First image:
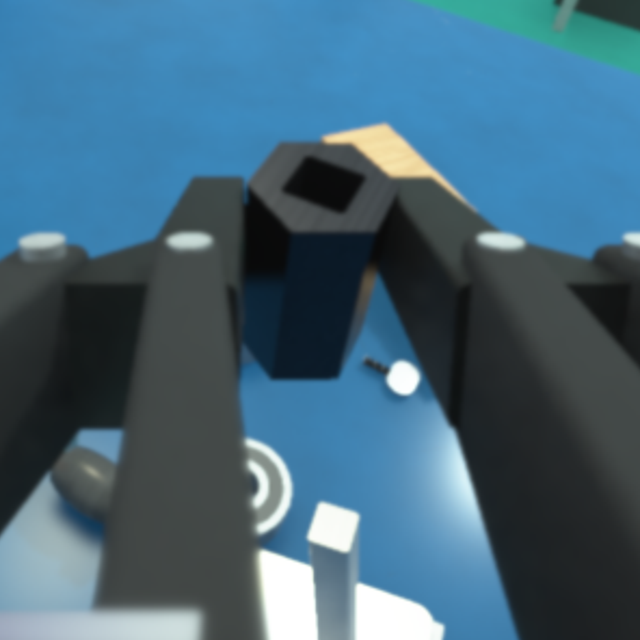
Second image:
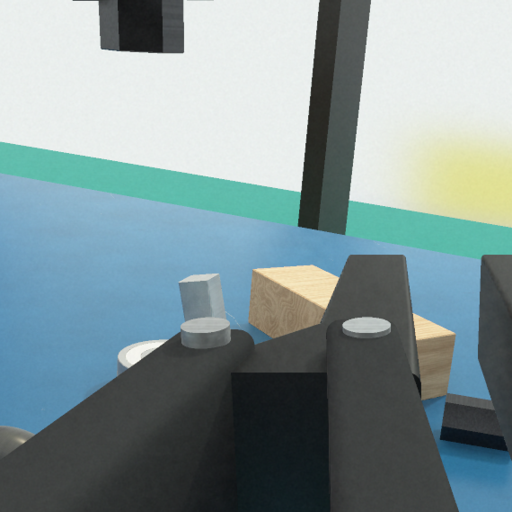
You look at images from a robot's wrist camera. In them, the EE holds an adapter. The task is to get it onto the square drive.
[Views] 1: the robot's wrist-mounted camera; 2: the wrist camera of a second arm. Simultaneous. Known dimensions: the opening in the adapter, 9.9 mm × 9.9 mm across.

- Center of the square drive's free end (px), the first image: [333, 526]
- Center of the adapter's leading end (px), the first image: [298, 333]
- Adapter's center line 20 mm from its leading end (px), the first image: [312, 255]
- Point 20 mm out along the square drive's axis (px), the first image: [331, 475]
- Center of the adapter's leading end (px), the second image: [142, 51]
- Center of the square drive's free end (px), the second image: [199, 277]
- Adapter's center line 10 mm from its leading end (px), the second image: [141, 13]
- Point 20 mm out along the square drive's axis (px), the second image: [188, 211]
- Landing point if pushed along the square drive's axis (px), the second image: [181, 281]
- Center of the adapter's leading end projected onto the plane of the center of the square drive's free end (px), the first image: [312, 537]
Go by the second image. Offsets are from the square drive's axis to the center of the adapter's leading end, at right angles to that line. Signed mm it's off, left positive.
5.2 mm
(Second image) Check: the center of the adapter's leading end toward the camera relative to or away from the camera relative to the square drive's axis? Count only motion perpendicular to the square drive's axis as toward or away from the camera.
Toward
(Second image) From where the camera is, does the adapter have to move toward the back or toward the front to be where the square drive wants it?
back
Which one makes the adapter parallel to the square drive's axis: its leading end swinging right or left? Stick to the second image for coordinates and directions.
Right
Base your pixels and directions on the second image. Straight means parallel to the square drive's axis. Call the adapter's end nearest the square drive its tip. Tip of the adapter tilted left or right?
Left
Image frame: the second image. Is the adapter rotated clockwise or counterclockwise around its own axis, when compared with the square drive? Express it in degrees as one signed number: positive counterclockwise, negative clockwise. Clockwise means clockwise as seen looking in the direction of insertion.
-5
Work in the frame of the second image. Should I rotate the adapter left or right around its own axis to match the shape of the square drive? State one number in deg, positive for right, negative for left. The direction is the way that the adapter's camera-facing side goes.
5
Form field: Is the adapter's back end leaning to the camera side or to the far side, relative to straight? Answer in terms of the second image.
The back end leans 7° to the camera side.
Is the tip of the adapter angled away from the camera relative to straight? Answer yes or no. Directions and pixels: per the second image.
yes
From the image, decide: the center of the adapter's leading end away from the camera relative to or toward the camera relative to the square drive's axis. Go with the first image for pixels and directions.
Toward
